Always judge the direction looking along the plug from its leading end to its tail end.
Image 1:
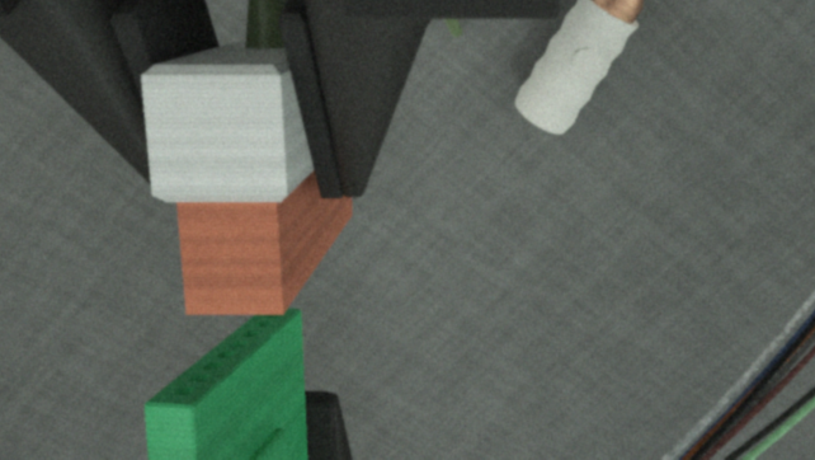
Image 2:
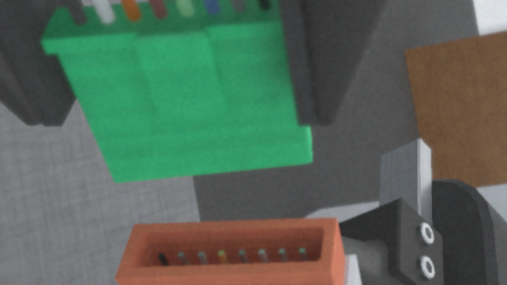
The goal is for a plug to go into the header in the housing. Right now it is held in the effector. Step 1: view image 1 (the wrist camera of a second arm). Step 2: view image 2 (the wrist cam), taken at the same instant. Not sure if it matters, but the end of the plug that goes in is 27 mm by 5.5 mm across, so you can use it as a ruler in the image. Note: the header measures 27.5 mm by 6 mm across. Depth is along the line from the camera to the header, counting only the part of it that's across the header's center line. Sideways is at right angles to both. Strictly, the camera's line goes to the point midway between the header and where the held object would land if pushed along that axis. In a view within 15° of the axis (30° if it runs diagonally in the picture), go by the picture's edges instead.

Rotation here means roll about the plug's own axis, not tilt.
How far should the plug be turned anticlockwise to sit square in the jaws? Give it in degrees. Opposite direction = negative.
8

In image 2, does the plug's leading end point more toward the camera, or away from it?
away

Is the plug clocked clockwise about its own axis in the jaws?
yes
